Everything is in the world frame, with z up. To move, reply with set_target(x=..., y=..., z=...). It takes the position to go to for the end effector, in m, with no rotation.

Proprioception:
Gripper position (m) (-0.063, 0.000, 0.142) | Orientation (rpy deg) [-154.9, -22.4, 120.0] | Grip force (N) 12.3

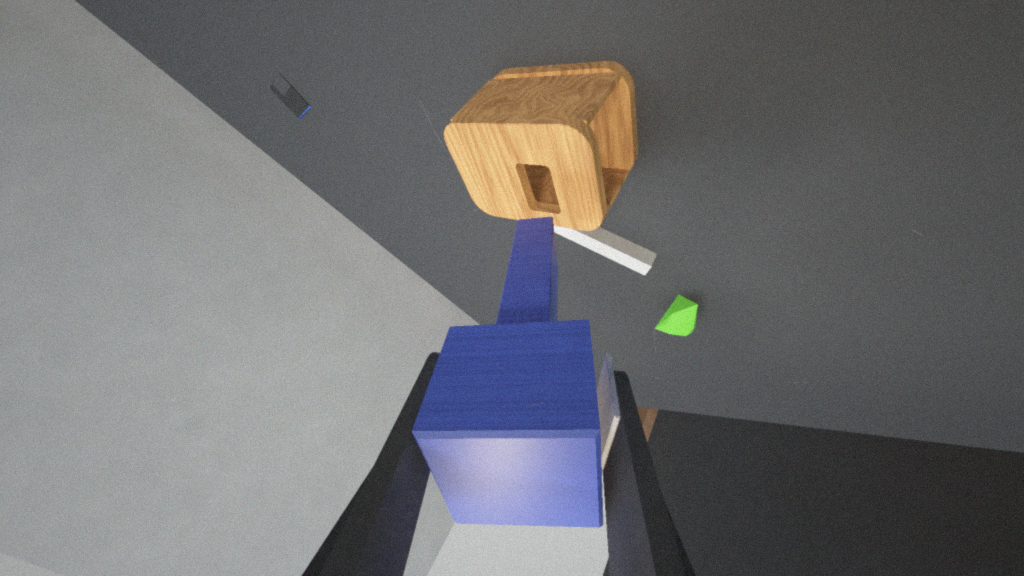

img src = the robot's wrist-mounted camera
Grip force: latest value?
12.3 N
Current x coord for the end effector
-0.063 m
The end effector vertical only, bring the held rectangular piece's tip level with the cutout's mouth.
set_target(x=-0.063, y=0.000, z=0.113)
